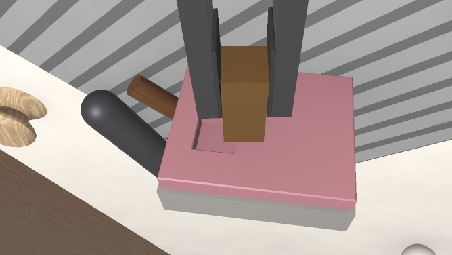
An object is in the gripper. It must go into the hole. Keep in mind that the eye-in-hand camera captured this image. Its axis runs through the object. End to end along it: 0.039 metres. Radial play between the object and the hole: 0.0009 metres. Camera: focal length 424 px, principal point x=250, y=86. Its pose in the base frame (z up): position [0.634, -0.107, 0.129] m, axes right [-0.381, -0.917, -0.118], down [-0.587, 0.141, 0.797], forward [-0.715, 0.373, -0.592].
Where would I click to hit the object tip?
x=243, y=124

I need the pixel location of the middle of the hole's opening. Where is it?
x=216, y=132

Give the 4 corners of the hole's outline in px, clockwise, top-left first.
x=200, y=112, x=239, y=117, x=234, y=153, x=192, y=148

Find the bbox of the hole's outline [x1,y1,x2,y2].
[192, 112, 239, 153]

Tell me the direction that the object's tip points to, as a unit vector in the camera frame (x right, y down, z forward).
[-0.02, 0.59, 0.80]

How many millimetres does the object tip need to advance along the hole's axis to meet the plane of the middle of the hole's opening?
9 mm

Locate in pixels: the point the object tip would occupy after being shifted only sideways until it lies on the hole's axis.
x=215, y=120

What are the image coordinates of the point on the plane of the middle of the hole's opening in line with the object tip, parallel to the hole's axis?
x=243, y=136

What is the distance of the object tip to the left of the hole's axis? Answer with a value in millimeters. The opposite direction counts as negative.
-11

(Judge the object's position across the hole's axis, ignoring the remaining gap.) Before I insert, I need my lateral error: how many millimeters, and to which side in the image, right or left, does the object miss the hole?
11 mm, right

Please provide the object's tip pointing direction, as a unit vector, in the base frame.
[-0.92, 0.40, 0.00]

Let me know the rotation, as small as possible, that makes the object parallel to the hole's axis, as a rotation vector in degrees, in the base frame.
[0, 0, 1]

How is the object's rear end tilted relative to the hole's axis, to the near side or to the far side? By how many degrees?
0 deg

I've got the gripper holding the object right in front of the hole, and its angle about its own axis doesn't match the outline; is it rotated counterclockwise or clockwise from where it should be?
It's rotated 8° counterclockwise from where it should be.

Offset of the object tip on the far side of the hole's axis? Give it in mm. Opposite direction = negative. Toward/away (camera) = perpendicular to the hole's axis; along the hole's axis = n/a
-3

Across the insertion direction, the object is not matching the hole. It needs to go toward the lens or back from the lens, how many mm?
Back from the lens, 3 mm.
